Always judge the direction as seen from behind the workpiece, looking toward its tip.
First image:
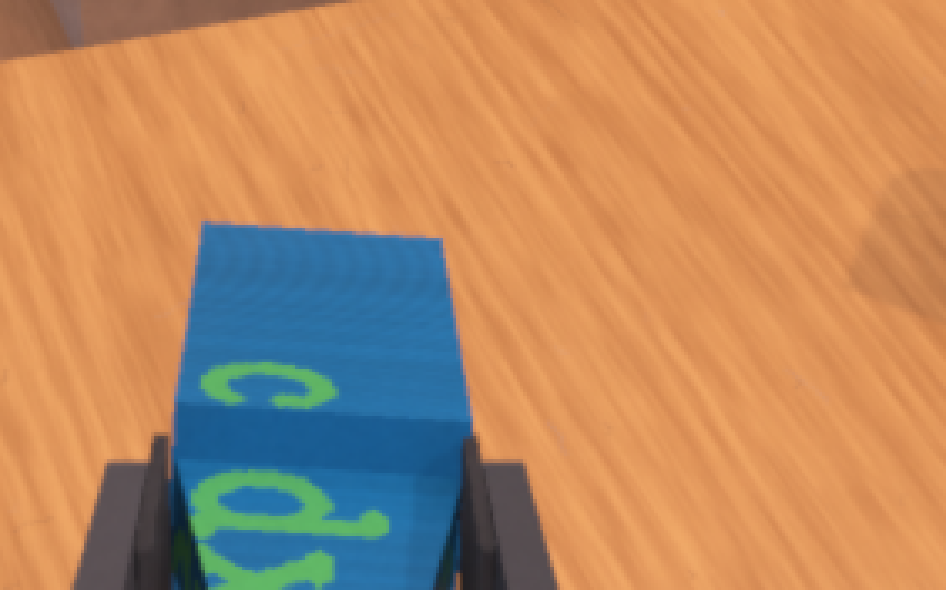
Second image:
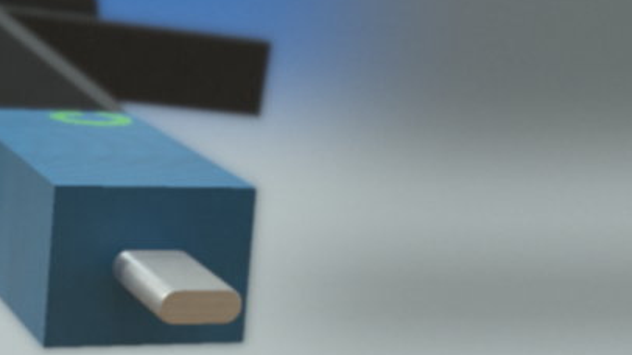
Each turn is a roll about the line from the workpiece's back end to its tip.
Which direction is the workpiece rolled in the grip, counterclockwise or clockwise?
clockwise
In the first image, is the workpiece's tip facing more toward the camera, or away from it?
away
